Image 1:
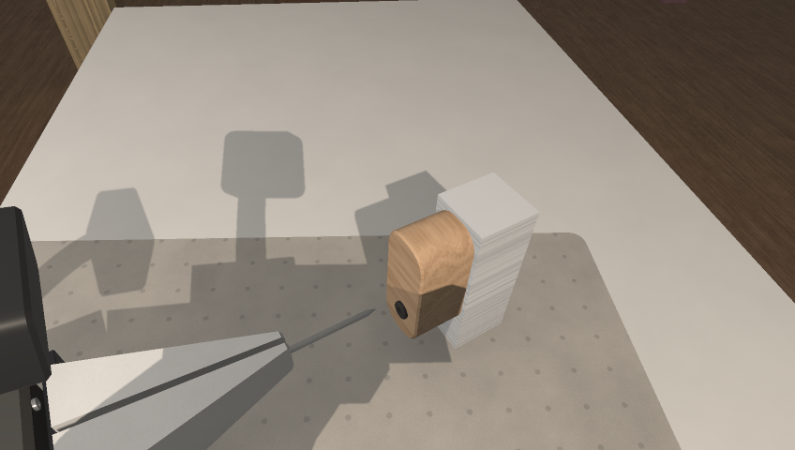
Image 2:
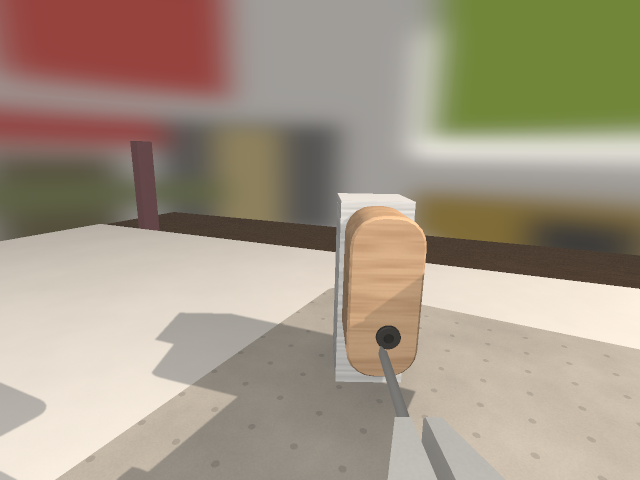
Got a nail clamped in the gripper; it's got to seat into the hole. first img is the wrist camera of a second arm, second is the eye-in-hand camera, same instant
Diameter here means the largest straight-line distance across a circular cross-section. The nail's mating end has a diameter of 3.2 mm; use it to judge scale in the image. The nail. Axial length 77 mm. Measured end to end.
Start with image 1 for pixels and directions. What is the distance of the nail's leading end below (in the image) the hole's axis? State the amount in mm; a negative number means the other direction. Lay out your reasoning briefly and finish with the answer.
Tip at (375,309), hole at (399,310)
Gap along the axis ≈ 11.1 mm
Pushed straight in, it lands at (394,299)
Its miss has a component of 12.1 px up in the image
Scale that way ≈ 1.99 px/mm
Offset = 12.1 / 1.99 = 6.1 mm
Answer: -6.1

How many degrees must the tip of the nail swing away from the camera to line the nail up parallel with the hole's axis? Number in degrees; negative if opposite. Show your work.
If it were straight, the nail would be seen about 73° from end-on
It's seen about 73° from end-on
Its rear end leans 73 - 73 = 0°
Answer: 0
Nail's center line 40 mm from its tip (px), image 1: (301,344)
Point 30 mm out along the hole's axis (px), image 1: (346,336)
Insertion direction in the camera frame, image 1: [0.85, -0.35, 0.40]
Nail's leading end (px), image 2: (380,346)
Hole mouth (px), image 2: (388,338)
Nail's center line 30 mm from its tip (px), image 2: (398,402)
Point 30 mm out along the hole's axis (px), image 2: (407,386)
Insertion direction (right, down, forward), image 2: [0.00, -0.23, 0.97]
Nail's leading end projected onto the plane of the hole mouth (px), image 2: (375,331)

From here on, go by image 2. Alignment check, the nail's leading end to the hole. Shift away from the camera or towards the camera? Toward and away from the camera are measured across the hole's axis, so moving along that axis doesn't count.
Away
